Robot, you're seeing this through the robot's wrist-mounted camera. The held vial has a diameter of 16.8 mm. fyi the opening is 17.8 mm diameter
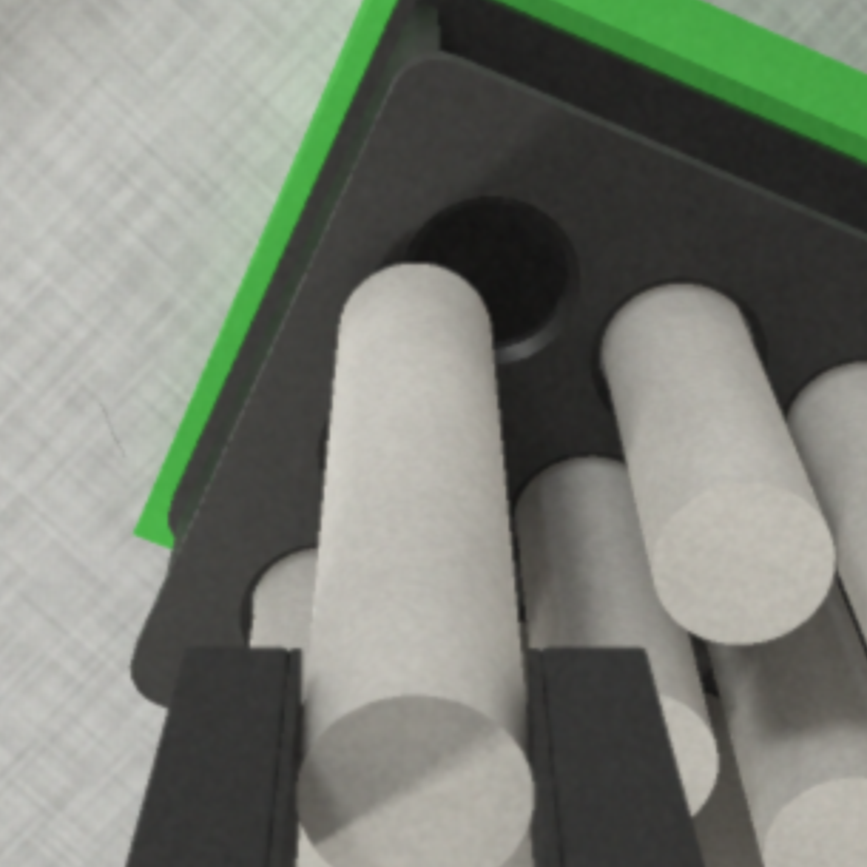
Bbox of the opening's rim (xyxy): [411, 207, 568, 353]
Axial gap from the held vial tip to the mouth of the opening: 4.4 mm
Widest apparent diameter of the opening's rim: 157 px
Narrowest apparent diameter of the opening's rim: 146 px
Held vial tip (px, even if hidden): (415, 330)
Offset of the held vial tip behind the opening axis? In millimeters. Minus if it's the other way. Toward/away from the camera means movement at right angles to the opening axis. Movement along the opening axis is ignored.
3.8
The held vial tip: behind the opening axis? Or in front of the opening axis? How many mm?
Behind, 3.8 mm
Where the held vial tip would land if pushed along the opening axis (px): (415, 315)
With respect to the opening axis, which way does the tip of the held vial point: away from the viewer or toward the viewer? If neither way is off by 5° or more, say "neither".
neither
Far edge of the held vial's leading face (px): (418, 392)
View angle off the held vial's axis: 22.7°
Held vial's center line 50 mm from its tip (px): (415, 551)
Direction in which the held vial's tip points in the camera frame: [0.00, -0.33, 0.94]
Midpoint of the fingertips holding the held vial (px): (415, 707)
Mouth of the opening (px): (490, 281)
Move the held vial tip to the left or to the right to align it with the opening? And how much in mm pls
Right, 8.7 mm
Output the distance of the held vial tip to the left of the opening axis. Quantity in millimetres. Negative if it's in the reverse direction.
8.7
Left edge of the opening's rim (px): (411, 285)
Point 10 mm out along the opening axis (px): (493, 314)
